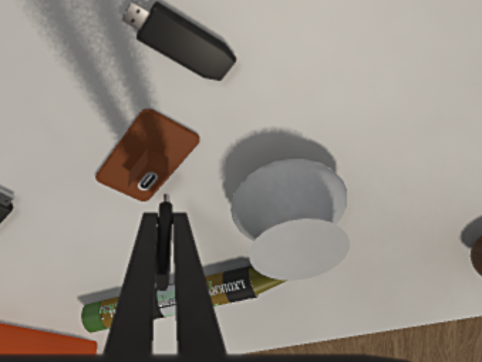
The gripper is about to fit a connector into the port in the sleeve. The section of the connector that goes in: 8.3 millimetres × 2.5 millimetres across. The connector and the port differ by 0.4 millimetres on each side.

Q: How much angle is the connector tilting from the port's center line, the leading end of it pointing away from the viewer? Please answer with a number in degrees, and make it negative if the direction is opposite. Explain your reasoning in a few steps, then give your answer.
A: If it were straight, the connector would be seen about 45° from end-on
It's seen about 46° from end-on
Its rear end leans 46 - 45 = 1° away from the viewer, so its leading end points toward the viewer
So: -1
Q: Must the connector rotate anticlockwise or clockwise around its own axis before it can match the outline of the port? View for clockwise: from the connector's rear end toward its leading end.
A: Clockwise
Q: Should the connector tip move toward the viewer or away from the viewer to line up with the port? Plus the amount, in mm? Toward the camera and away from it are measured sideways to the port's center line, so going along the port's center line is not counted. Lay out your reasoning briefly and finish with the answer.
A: Leading end at (166, 200), port at (147, 181)
Gap along the axis ≈ 6.3 mm
Pushed straight in, it lands at (166, 189)
Its miss has a component of 7.3 px away from the viewer
Scale that way ≈ 1.76 px/mm
Offset = 7.3 / 1.76 = 4.1 mm
So: 4.1 mm toward
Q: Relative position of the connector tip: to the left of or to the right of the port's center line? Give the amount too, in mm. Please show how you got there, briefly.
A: Leading end at (166, 200), port at (147, 181)
Gap along the axis ≈ 6.3 mm
Pushed straight in, it lands at (166, 189)
Its miss has a component of 19.6 px to the right
Scale that way ≈ 2.42 px/mm
Offset = 19.6 / 2.42 = 8.1 mm
So: 8.1 mm right
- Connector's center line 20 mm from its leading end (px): (164, 238)
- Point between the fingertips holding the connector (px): (164, 217)
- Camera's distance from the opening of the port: 19.1 cm
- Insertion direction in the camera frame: [0.02, -0.73, 0.68]
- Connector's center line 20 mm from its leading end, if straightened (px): (165, 237)
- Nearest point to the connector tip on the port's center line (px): (146, 192)
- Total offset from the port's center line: 9.1 mm
